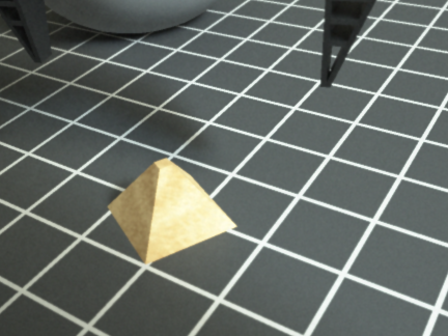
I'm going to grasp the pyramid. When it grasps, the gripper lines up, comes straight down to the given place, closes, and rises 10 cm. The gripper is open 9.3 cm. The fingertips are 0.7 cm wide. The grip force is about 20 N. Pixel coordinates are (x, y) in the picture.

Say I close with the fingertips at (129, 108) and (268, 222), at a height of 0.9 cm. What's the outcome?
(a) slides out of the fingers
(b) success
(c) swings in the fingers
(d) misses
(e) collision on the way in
d
